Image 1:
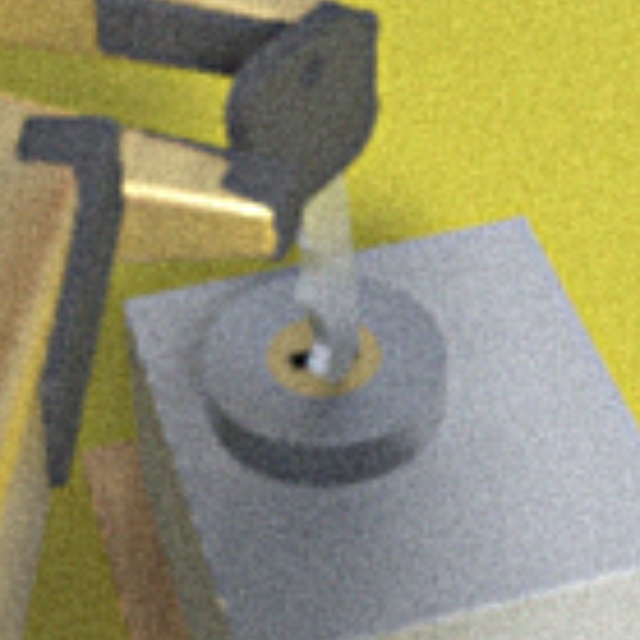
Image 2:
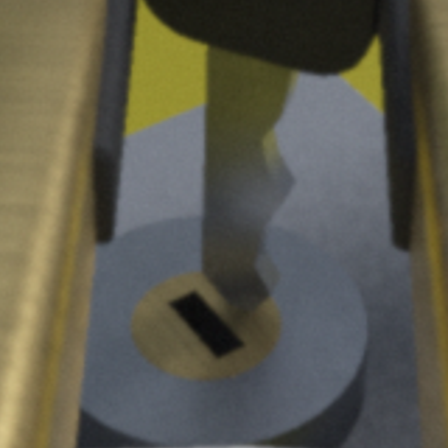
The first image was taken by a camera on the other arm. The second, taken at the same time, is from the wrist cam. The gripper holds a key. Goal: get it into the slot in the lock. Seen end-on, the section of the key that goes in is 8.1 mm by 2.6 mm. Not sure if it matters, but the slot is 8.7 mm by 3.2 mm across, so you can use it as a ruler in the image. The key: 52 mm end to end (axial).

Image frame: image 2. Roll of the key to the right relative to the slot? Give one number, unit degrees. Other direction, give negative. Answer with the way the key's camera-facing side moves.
35
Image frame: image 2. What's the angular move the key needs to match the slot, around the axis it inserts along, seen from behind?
35 degrees clockwise
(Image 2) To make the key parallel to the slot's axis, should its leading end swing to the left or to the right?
right
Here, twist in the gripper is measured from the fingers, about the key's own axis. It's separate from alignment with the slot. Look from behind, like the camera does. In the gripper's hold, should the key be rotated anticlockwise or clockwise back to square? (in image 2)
It should be rotated anticlockwise by 21 degrees.
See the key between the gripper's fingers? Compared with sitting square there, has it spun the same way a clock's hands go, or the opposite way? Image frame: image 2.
It has spun the same way as a clock's hands, by 21°.
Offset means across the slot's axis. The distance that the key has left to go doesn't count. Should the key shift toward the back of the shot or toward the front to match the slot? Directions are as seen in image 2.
Toward the front
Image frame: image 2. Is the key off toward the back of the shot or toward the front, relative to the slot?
Toward the back
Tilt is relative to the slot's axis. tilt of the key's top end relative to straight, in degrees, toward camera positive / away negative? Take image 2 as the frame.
+3°
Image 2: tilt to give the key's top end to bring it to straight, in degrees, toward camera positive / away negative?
-3°
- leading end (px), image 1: [333, 374]
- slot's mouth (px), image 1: [324, 355]
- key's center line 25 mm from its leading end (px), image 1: [316, 223]
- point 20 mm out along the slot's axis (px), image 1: [320, 234]
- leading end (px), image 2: [245, 298]
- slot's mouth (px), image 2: [206, 324]
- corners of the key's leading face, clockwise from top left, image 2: [238, 285], [262, 293], [252, 312], [228, 304]
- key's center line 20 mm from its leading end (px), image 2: [252, 142]
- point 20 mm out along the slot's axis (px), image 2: [202, 160]
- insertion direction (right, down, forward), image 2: [0.01, 0.81, 0.58]
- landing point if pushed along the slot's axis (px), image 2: [245, 306]
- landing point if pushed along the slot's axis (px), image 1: [333, 380]
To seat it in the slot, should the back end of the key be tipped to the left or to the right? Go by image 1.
right
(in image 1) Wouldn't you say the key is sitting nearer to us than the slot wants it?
Yes
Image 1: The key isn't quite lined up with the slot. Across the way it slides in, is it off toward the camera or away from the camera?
toward
